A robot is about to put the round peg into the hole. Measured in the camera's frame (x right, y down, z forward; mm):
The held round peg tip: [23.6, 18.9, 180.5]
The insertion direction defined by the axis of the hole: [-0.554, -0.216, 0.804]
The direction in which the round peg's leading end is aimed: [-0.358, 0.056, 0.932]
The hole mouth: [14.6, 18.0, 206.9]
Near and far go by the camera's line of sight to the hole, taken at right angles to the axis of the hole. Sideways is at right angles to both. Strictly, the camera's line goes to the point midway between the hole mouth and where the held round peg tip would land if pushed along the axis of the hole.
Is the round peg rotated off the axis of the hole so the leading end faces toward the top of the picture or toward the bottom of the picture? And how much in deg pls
9° down
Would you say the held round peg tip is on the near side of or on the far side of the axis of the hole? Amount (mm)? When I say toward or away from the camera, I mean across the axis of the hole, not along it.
8.9 mm to the near side
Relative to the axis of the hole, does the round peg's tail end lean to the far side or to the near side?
Near side
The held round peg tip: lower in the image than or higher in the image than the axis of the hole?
Higher
